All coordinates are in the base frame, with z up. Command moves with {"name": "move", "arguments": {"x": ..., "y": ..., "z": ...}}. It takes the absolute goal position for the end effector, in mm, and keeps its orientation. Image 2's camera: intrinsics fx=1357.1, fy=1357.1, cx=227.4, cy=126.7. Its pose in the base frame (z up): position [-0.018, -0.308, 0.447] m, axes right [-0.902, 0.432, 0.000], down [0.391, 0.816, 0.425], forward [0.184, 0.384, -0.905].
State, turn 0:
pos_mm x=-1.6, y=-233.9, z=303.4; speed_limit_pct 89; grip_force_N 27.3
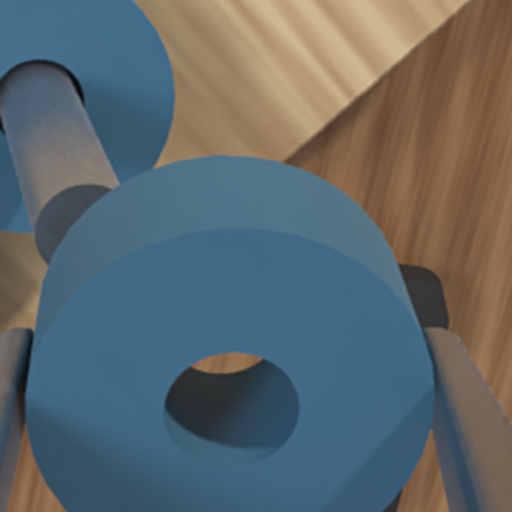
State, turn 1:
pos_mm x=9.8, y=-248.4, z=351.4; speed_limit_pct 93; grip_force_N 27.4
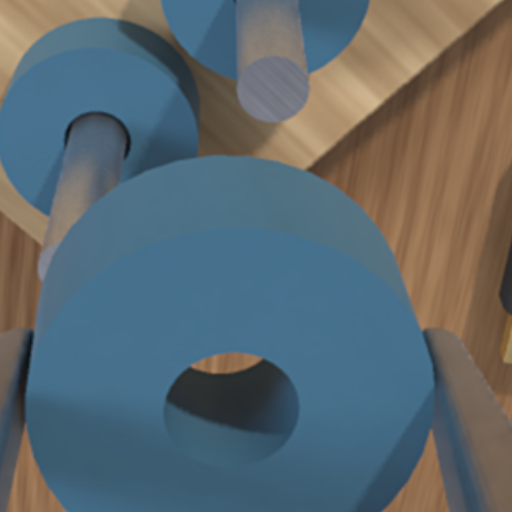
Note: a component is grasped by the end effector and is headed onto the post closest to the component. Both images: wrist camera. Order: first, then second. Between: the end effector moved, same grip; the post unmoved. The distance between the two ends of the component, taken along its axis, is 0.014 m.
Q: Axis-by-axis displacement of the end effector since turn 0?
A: x=11.4, y=-14.5, z=48.0
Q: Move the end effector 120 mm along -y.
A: {"name": "move", "arguments": {"x": 9.8, "y": -368.4, "z": 351.4}}
